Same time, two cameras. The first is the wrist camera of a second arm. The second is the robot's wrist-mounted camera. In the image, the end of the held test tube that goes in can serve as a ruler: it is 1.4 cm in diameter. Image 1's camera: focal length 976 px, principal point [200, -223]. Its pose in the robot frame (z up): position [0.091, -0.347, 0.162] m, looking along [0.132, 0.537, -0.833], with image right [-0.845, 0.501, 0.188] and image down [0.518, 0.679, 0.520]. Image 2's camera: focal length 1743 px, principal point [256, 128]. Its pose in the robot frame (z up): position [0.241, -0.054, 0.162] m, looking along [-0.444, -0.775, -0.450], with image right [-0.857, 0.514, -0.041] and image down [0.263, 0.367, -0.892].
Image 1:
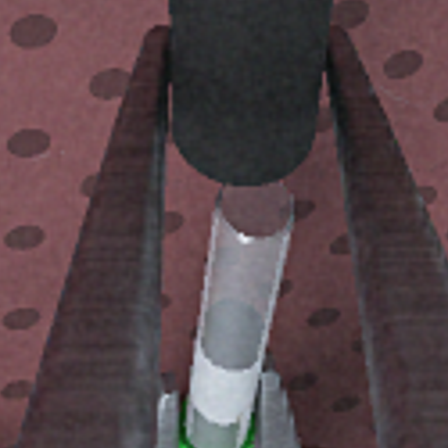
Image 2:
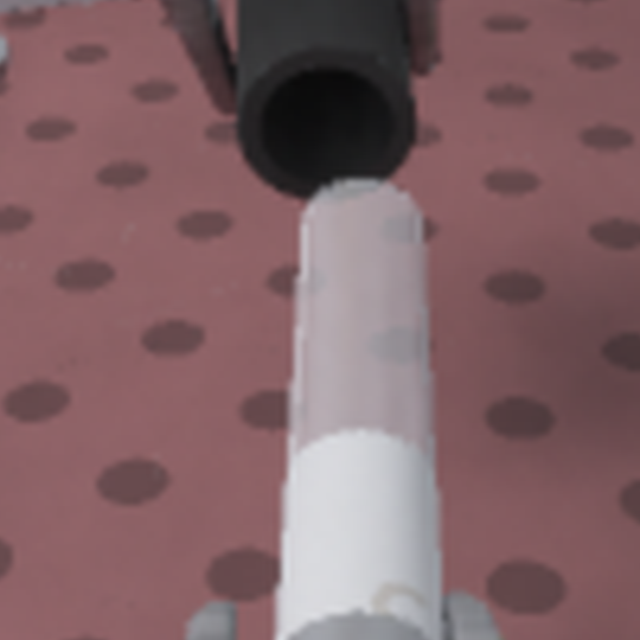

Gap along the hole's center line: 24 mm
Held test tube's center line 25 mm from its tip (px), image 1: [242, 280]
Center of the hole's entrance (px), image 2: [326, 126]
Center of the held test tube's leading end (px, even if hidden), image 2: [362, 225]
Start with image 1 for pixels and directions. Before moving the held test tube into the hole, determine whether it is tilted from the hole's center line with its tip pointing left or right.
Right
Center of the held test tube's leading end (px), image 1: [255, 203]
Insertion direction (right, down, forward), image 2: [0.00, -0.49, 0.87]
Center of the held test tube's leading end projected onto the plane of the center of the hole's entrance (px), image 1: [262, 119]
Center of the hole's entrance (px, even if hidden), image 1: [242, 121]
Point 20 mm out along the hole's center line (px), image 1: [238, 194]
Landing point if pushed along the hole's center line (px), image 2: [352, 125]
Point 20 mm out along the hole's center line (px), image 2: [332, 210]
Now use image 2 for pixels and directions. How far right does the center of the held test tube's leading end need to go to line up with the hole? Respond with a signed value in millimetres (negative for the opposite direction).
-3
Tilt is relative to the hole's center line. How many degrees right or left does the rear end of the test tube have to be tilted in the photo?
3° right.
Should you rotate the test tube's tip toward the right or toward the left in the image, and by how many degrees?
Toward the left, 3°
